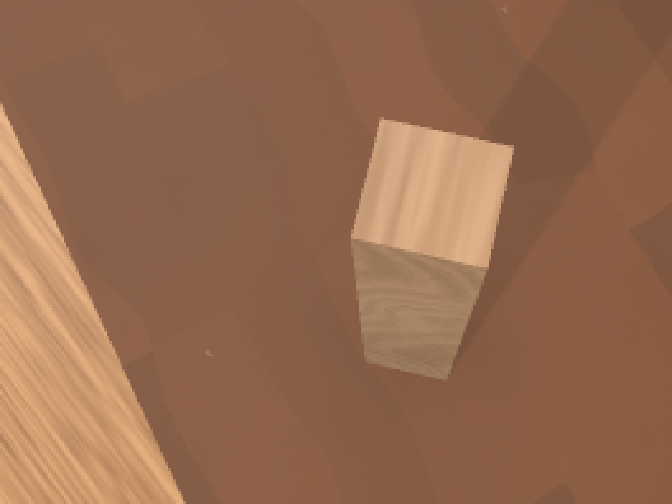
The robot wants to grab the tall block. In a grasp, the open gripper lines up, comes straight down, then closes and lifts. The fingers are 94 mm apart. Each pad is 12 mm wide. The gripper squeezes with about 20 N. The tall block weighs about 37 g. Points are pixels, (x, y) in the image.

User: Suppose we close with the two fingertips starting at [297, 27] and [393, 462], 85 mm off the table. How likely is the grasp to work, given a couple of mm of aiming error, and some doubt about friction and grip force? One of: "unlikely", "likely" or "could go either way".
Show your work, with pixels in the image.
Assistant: Way in: clear.
The fingers overlap it by 41 mm from their tips.
They only catch its edge, so the first finger pushes it aside.
Answer: unlikely
